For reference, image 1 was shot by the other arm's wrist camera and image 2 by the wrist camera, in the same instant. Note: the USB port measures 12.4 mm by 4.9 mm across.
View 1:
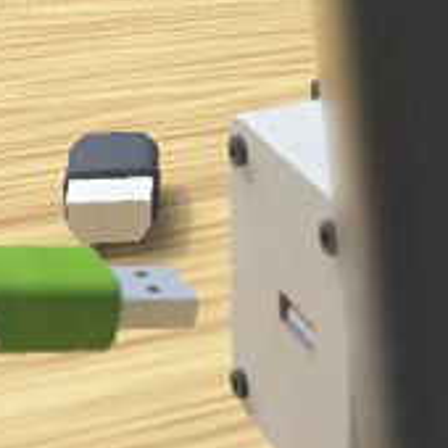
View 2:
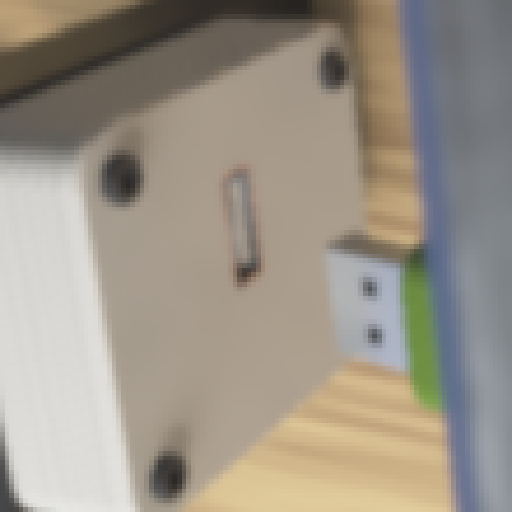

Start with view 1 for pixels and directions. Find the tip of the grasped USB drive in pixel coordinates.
(183, 296)
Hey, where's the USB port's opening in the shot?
(296, 322)
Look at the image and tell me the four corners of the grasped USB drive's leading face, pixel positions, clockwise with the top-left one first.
(171, 264), (201, 299), (195, 329), (166, 294)
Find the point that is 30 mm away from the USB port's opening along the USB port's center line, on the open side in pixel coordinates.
(95, 373)
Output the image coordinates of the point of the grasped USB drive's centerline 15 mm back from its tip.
(79, 297)
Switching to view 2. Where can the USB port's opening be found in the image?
(242, 226)
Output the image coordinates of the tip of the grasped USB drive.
(344, 291)
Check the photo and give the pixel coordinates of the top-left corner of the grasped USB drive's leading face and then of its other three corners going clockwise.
(323, 245), (352, 229), (365, 334), (336, 352)
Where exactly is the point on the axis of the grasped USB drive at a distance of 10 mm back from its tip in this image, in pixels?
(419, 311)
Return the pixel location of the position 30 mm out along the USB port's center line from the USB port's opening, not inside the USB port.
(491, 249)
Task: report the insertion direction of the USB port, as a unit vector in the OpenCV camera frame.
[-0.93, -0.07, 0.36]
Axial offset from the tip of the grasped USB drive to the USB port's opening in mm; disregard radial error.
16.1 mm
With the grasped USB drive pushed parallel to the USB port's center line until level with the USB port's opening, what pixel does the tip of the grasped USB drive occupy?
(212, 277)
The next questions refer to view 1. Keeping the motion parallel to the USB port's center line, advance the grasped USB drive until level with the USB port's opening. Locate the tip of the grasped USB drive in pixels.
(287, 272)
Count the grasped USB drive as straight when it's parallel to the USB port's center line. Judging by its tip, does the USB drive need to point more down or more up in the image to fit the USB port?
up
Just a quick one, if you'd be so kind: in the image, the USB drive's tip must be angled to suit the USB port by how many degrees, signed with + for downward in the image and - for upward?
-12°
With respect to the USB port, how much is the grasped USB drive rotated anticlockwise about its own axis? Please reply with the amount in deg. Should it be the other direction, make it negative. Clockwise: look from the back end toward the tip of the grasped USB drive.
2
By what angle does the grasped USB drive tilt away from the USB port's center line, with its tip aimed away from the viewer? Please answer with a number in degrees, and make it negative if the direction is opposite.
6
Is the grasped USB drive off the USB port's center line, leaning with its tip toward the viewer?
No
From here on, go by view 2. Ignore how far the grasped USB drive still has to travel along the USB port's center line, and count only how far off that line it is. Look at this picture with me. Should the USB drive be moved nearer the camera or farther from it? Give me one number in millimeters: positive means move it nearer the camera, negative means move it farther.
-4.7 mm
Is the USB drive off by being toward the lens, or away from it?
Toward the lens, 4.7 mm.
